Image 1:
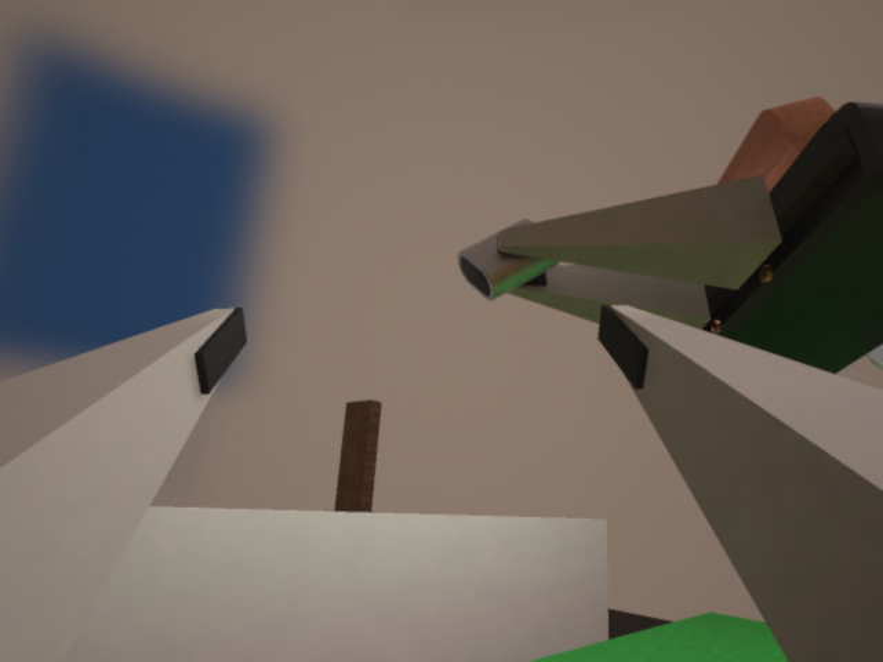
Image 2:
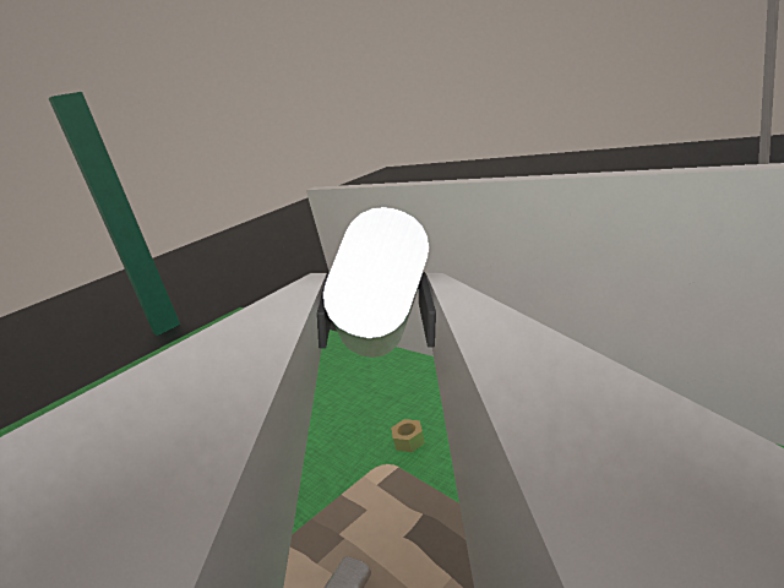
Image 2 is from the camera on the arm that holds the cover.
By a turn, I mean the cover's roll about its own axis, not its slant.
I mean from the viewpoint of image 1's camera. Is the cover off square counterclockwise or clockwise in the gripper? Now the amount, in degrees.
counterclockwise, 20°
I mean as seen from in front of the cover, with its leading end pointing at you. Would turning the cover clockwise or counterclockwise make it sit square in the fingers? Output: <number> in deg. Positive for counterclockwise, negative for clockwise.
-20
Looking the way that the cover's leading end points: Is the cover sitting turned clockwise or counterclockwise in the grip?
clockwise
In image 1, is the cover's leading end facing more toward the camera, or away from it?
toward
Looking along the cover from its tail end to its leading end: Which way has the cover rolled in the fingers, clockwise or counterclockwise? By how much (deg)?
clockwise, 20°
